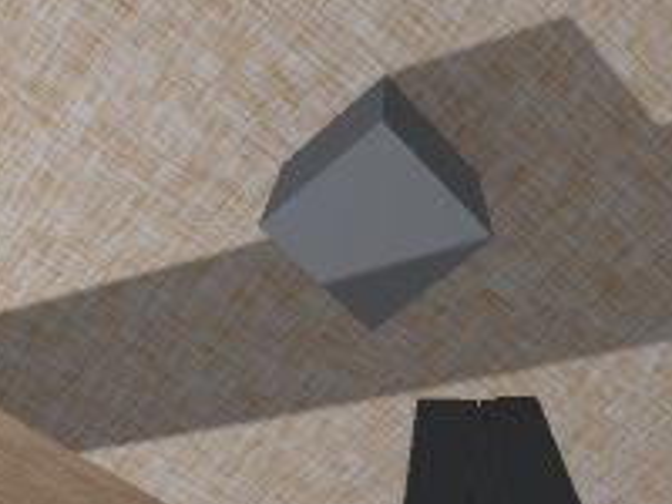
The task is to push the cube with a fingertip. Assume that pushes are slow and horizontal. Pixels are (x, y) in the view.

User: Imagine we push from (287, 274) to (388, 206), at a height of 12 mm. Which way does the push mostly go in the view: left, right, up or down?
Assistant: right

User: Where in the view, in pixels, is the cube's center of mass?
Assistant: (378, 198)

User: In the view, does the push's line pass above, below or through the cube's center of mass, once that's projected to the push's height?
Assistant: Below it

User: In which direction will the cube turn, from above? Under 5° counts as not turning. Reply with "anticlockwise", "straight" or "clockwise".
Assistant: anticlockwise
